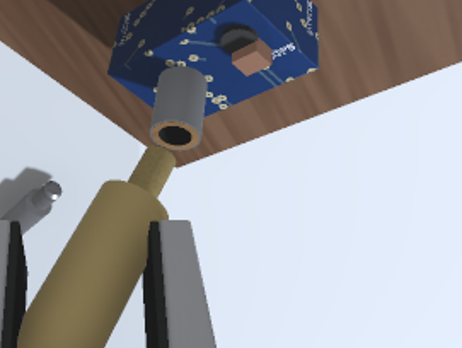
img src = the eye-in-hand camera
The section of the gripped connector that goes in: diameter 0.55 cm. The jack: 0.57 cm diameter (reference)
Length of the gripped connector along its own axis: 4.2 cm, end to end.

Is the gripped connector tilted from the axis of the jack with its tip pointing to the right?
yes
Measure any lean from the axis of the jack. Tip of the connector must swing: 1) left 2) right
1
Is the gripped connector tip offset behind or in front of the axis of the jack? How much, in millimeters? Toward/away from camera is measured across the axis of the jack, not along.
behind, 0.5 mm
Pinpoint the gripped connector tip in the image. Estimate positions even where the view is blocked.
(162,152)
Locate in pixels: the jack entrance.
(175,135)
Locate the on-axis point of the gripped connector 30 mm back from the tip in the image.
(76,309)
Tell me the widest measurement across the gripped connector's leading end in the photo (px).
23 px
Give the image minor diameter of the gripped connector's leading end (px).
12 px
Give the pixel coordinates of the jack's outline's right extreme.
(192,138)
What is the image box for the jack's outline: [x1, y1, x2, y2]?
[158, 125, 192, 145]
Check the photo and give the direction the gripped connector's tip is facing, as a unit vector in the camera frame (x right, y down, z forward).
[0.48, -0.68, 0.55]
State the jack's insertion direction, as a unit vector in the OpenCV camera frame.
[0.20, -0.76, 0.62]
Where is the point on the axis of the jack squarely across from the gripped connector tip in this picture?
(172,152)
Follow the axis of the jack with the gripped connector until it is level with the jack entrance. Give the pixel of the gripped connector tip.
(165,135)
